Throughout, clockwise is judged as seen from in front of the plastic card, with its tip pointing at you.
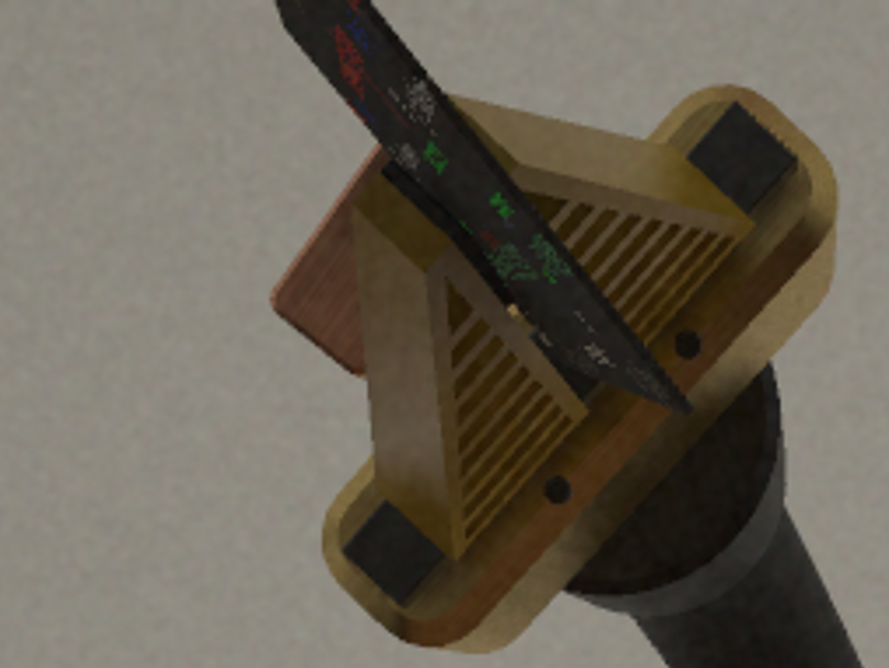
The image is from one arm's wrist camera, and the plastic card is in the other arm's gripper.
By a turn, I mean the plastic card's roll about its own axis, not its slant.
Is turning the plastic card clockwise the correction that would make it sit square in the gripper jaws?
No
